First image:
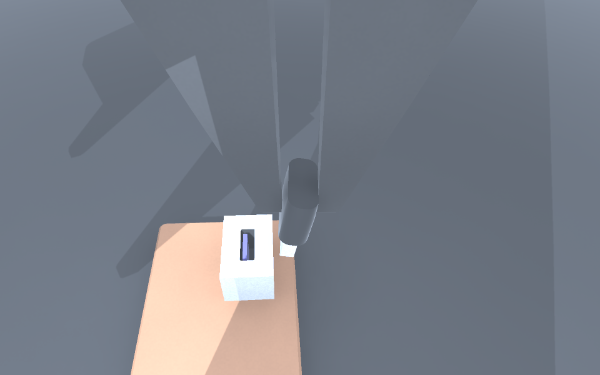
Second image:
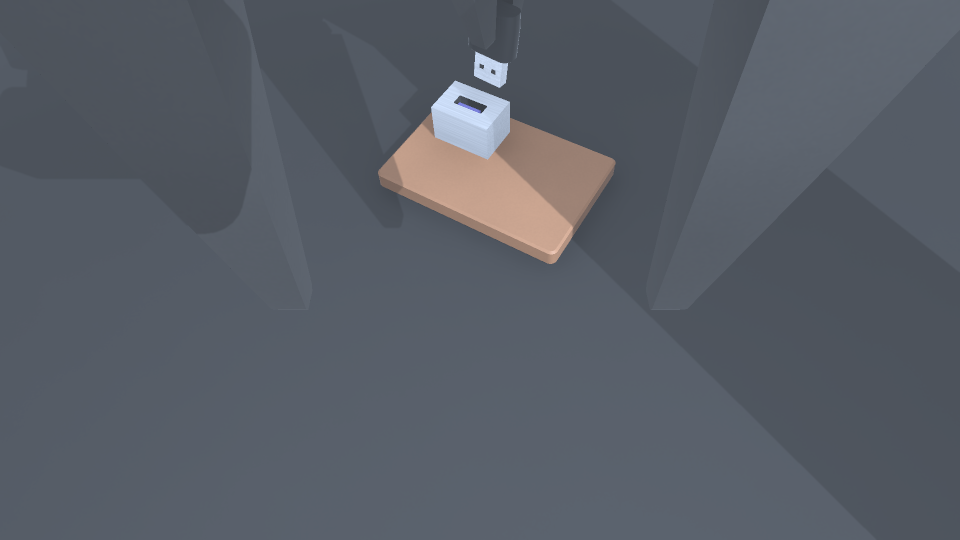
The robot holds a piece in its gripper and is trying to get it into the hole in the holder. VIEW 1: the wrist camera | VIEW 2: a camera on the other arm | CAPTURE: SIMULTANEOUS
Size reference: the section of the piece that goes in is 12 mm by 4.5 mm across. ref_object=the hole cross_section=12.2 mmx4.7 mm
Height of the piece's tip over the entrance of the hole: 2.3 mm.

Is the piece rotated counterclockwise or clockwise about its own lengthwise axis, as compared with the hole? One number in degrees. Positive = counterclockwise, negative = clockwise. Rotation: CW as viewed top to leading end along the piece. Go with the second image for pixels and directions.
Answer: -4
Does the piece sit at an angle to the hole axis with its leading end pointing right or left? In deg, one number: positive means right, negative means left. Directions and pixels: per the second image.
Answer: -6
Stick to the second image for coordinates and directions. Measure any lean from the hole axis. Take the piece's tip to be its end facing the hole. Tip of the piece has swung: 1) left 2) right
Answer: 1
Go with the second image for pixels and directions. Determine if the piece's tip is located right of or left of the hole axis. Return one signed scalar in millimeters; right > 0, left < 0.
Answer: 7.7
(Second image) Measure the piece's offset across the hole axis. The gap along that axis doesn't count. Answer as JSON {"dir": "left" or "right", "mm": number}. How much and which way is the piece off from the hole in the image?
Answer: {"dir": "right", "mm": 7.7}
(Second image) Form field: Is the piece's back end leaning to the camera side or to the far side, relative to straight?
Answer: The back end leans 5° to the far side.
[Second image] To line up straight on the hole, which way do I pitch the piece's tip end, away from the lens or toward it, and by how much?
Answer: Away from the lens, 5°
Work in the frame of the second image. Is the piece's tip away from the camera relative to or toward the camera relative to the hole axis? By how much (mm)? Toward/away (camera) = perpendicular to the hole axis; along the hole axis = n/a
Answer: Away, 10.5 mm
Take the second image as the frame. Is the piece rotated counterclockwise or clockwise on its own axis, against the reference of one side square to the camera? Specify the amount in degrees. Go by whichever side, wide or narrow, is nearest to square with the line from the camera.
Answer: Clockwise, 31°
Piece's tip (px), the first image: [287, 240]
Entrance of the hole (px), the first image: [247, 244]
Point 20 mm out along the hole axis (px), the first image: [243, 206]
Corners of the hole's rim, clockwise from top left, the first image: [240, 229], [254, 228], [254, 260], [239, 260]
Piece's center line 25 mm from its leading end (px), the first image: [300, 193]
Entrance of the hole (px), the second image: [470, 104]
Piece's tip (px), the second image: [489, 79]
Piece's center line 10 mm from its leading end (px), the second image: [491, 56]
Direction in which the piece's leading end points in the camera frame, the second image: [-0.07, 0.63, 0.77]
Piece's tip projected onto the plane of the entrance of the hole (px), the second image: [489, 84]
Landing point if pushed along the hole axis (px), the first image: [287, 244]
